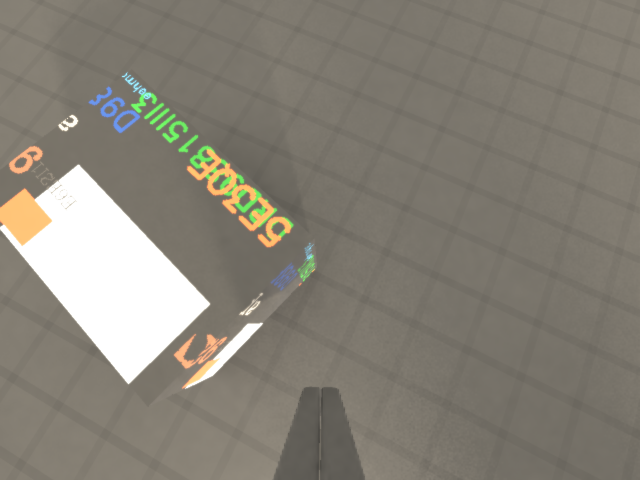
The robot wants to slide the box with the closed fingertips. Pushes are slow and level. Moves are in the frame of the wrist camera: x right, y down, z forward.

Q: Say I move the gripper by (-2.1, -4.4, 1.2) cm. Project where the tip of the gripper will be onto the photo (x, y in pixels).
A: (257, 245)

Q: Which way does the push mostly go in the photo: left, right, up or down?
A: up

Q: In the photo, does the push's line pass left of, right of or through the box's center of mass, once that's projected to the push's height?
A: Right of it

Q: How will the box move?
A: It slides, and turns counterclockwise by about 15° (seen from above).
